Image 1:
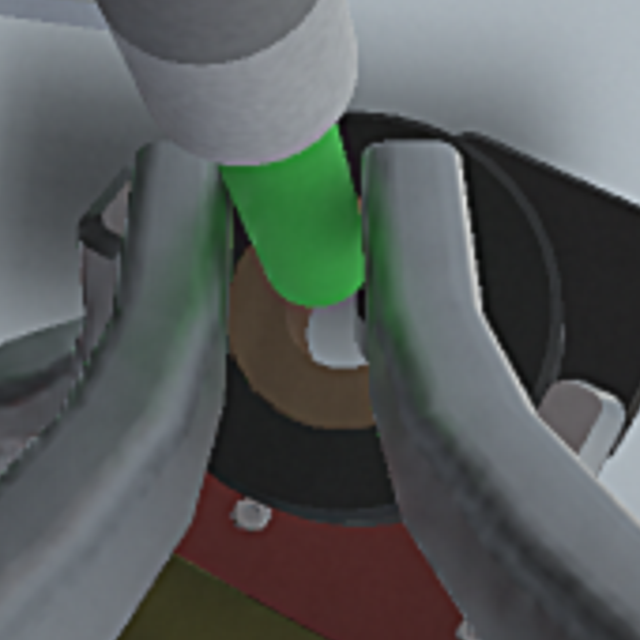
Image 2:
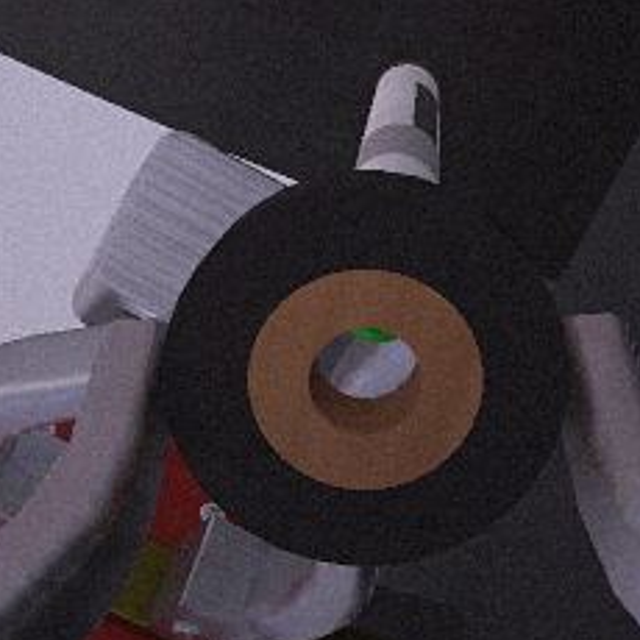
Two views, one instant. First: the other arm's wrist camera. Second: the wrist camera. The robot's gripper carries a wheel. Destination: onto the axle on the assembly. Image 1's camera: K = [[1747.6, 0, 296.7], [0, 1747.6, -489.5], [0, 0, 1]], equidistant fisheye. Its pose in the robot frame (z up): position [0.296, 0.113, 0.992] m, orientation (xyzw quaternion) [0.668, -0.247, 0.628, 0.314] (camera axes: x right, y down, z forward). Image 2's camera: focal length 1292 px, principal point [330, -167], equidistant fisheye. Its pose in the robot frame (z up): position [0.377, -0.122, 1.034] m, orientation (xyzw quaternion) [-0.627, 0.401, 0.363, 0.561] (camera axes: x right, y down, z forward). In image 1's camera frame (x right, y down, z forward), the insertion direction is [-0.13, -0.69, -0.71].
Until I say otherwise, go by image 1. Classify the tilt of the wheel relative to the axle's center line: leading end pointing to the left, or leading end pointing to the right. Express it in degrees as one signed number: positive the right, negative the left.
-3.8

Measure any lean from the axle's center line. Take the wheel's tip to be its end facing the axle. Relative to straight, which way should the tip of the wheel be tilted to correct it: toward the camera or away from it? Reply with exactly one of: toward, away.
away

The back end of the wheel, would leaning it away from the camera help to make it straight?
No

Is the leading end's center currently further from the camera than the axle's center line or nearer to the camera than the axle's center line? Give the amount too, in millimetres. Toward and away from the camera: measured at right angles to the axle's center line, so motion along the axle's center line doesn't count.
0 mm

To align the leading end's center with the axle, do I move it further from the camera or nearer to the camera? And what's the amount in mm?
0 mm

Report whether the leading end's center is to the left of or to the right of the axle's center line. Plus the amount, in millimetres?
right, 1 mm
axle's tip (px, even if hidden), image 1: [320, 265]
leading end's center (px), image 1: [344, 310]
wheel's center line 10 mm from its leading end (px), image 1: [360, 330]
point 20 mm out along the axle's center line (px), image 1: [349, 343]
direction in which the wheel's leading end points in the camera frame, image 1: [-0.15, -0.58, -0.80]
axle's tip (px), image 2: [378, 313]
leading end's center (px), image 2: [366, 349]
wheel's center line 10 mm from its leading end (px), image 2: [365, 378]
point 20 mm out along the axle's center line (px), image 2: [367, 392]
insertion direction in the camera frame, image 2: [0.08, 0.03, 1.00]
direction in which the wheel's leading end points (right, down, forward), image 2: [0.03, 0.16, 0.99]
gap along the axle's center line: 10 mm
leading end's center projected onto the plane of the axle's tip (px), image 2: [372, 311]
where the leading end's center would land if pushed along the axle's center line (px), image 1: [329, 266]
